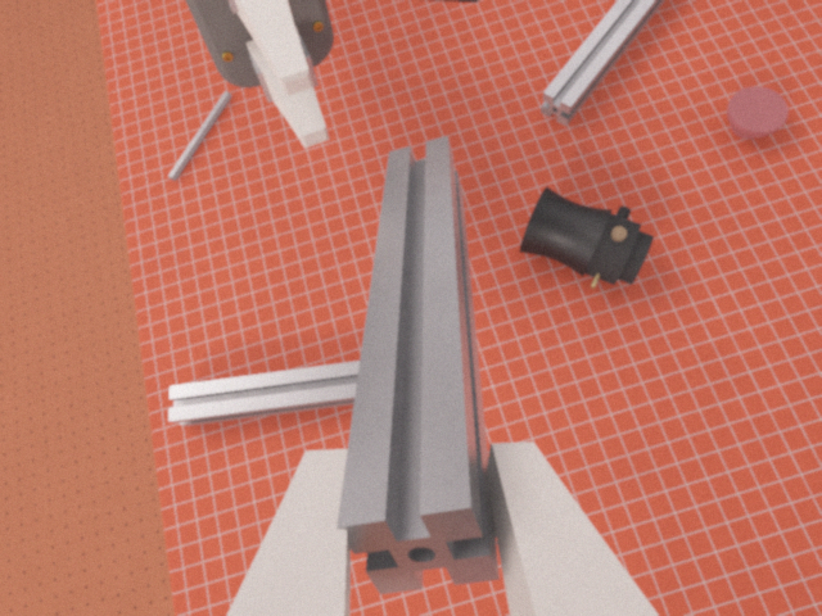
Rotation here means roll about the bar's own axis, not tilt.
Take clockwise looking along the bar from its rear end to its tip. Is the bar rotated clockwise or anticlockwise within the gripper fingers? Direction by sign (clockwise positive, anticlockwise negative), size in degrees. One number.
-18
